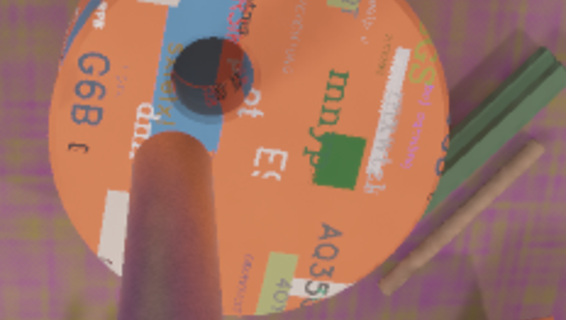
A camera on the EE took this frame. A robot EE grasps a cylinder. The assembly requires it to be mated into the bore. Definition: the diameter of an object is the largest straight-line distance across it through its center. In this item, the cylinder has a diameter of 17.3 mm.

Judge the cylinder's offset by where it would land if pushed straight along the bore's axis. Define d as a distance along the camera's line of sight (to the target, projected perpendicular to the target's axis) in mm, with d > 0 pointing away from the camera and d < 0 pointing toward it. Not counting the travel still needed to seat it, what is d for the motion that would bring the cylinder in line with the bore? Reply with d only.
-10
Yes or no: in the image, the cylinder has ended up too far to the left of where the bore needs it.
Yes
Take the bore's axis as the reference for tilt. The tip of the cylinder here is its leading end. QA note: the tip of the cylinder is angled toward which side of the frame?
Right
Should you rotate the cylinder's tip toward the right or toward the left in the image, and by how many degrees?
Toward the left, 3.0°
